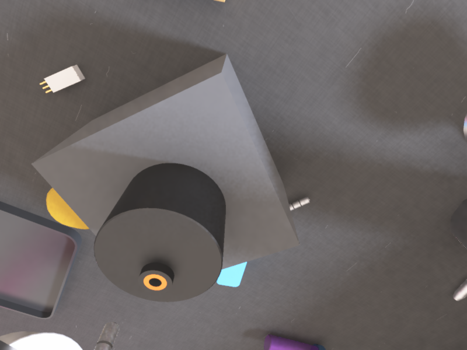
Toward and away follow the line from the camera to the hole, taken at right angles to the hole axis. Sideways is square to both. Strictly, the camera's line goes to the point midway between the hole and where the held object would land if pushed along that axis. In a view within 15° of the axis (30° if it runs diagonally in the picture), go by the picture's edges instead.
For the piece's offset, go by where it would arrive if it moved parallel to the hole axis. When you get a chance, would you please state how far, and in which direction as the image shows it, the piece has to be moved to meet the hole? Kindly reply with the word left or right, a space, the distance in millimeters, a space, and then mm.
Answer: right 11.8 mm
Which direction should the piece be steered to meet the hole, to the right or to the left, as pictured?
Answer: It should be steered to the right.
